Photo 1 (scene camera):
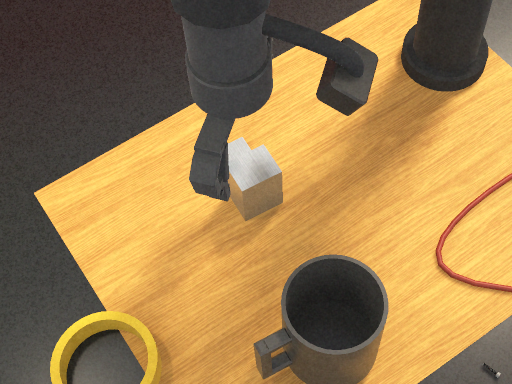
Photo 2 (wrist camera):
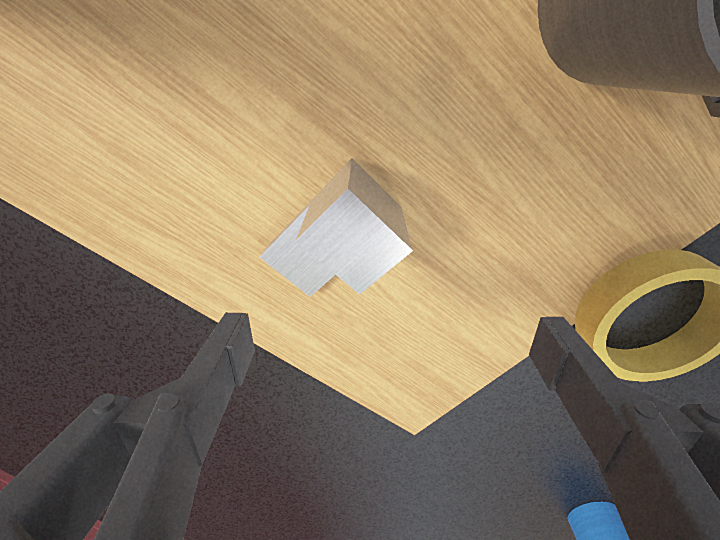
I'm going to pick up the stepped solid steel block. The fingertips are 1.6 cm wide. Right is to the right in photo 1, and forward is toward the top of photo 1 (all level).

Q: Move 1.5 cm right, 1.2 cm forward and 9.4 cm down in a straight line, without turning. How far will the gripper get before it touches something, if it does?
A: All the way
